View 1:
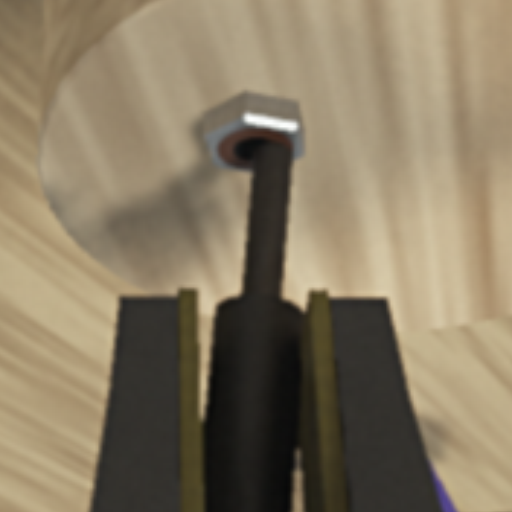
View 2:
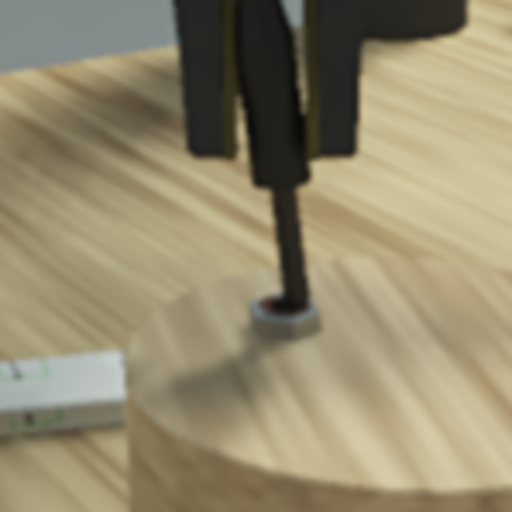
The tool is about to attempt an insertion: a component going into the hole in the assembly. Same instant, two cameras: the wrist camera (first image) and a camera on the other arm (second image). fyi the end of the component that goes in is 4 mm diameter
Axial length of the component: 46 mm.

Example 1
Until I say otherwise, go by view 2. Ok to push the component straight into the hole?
No. Swing the component's tail end 5 degrees to the right, pivoting on its tip. Move the component 1.8 mm to the left. Then guide it straight in.
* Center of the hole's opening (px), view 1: (255, 149)
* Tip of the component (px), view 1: (273, 149)
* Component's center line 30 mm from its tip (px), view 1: (250, 434)
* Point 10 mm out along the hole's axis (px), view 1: (257, 237)
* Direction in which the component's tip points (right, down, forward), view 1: [0.09, -0.92, 0.39]
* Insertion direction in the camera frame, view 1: [0.00, -0.91, 0.41]
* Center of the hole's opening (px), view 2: (284, 305)
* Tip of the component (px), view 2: (297, 302)
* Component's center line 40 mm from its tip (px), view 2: (262, 28)
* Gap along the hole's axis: 0.3 mm
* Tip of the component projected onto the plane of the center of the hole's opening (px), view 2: (297, 304)
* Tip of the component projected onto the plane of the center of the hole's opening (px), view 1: (273, 146)

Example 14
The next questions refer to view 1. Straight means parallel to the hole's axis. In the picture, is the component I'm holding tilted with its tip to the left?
No
